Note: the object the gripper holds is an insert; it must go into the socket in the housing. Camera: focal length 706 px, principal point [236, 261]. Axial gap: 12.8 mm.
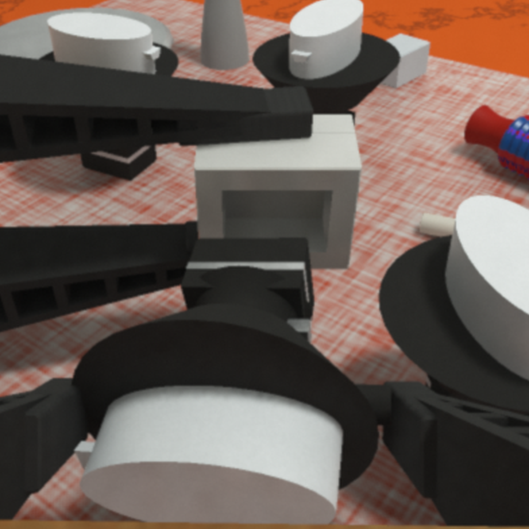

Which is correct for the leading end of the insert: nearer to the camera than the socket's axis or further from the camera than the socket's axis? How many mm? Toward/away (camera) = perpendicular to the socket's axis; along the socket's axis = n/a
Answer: Further, 2.9 mm
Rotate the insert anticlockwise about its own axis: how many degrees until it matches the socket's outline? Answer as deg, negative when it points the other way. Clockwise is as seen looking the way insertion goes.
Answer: -8
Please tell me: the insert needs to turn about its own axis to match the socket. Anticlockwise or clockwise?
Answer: Clockwise
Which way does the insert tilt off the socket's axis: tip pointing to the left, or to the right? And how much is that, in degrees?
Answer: Right, 9°
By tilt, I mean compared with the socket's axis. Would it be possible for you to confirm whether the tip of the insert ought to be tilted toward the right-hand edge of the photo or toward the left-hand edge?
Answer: It ought to be tilted toward the left-hand edge.
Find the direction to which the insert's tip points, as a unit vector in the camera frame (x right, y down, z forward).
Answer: [0.18, -0.66, 0.73]
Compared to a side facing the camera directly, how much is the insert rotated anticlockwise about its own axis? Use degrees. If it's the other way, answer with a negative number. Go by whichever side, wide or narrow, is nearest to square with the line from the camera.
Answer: 17
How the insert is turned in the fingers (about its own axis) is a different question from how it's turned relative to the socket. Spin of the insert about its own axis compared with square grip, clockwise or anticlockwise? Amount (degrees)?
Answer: Anticlockwise, 8°
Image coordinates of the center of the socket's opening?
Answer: [275, 222]
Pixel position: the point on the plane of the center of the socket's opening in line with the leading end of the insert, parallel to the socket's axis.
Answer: [257, 231]
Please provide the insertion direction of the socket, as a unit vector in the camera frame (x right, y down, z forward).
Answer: [0.02, -0.67, 0.74]
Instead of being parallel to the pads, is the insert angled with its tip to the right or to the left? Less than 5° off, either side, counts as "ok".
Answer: Right
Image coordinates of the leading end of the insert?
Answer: [257, 267]
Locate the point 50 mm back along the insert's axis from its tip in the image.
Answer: [214, 452]
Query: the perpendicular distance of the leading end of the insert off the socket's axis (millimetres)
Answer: 5.4 mm
